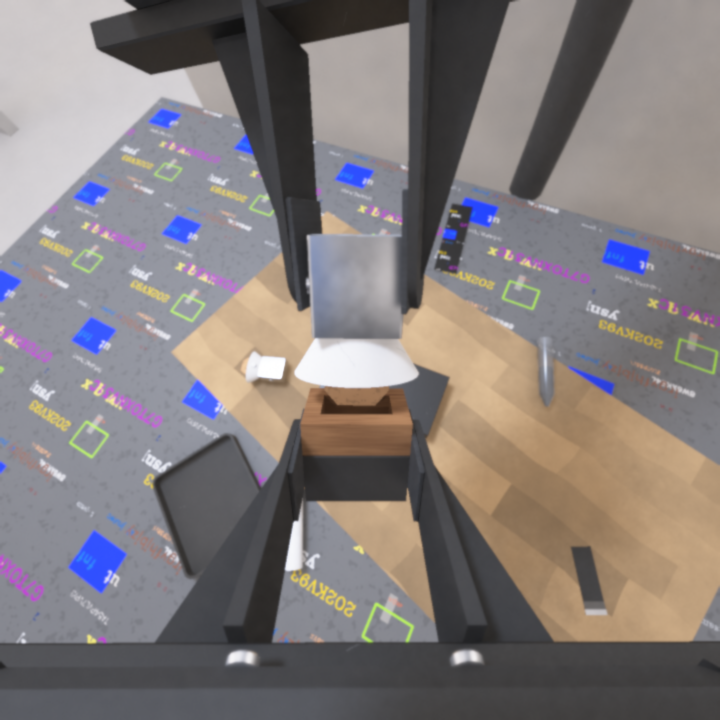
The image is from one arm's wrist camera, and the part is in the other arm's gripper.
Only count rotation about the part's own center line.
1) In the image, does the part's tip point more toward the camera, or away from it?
away
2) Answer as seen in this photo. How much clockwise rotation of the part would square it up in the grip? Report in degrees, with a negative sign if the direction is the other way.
16
